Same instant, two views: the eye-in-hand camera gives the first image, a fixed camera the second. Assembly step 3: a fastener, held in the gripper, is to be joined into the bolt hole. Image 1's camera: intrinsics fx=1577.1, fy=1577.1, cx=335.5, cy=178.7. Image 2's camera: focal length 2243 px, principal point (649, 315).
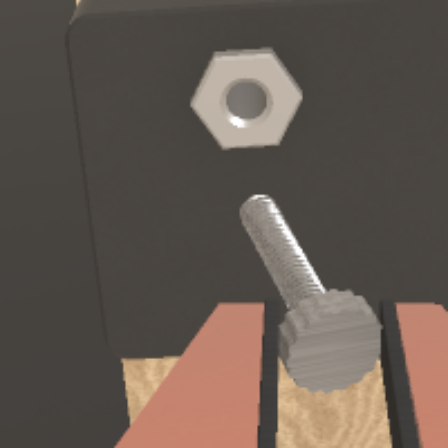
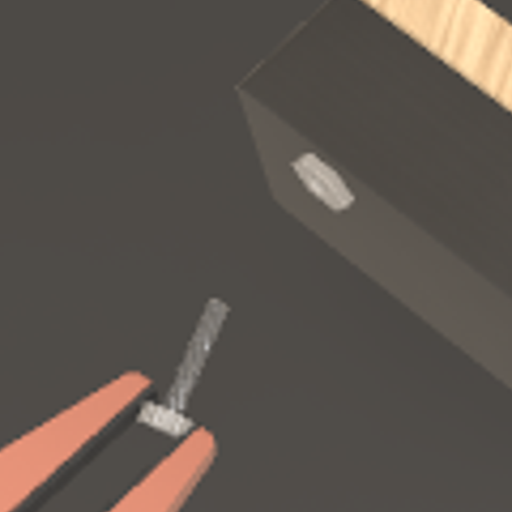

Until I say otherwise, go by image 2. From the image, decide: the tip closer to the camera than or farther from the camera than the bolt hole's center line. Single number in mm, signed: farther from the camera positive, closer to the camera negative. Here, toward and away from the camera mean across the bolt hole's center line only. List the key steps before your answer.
Image 2: tip at (219, 303), bolt hole at (318, 186)
Image 1: tip at (257, 209), bolt hole at (246, 102)
Let g be the gap along the axis, d the offset away from image 2's camera, and s the offset downward in image 2
s ≈ 2.4 mm
In image 2 it looks 26.6 mm out along the axis: 0.97 g + 0.26 d = 26.6
In image 1 it looks 10.9 mm out along the axis: 0.34 g + 0.91 d + 0.25 s = 10.9
Solving: g = 27.1 mm, d = 1.2 mm
=> 1.2
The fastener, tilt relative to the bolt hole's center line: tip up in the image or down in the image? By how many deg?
Up, 21°
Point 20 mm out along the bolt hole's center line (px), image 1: (241, 166)
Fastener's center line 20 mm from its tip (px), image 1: (321, 325)
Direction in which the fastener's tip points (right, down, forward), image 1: [-0.34, -0.52, 0.78]
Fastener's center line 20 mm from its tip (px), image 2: (173, 408)
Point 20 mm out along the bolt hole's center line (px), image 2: (239, 263)
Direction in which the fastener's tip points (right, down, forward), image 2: [0.37, -0.91, 0.19]
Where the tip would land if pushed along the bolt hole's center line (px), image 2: (326, 197)
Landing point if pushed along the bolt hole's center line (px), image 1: (262, 117)
